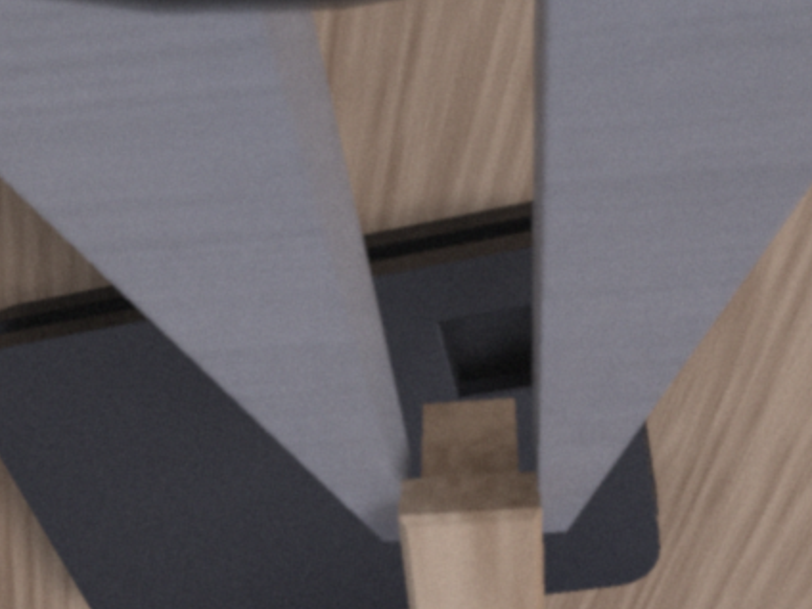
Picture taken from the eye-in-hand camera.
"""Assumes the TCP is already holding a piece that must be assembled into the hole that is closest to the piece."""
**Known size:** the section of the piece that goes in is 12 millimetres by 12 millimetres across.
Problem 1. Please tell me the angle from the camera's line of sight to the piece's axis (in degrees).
36°

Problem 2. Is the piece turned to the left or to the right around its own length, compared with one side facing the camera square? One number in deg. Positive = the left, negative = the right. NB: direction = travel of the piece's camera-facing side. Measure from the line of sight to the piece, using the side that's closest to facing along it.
3

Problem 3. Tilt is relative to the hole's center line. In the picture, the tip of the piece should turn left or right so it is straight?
right

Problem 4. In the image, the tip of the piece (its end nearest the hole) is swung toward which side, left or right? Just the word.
left

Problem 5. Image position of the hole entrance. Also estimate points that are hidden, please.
(492, 355)

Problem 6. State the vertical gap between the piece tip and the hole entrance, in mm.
19 mm

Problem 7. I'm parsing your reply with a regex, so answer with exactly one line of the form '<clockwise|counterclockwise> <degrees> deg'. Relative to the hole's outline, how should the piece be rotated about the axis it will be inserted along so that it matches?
counterclockwise 9 deg

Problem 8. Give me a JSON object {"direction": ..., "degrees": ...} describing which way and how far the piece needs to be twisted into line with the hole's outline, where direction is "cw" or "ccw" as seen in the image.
{"direction": "ccw", "degrees": 9}

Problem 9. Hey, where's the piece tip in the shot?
(471, 437)

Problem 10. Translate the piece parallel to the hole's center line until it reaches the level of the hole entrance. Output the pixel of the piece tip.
(479, 356)
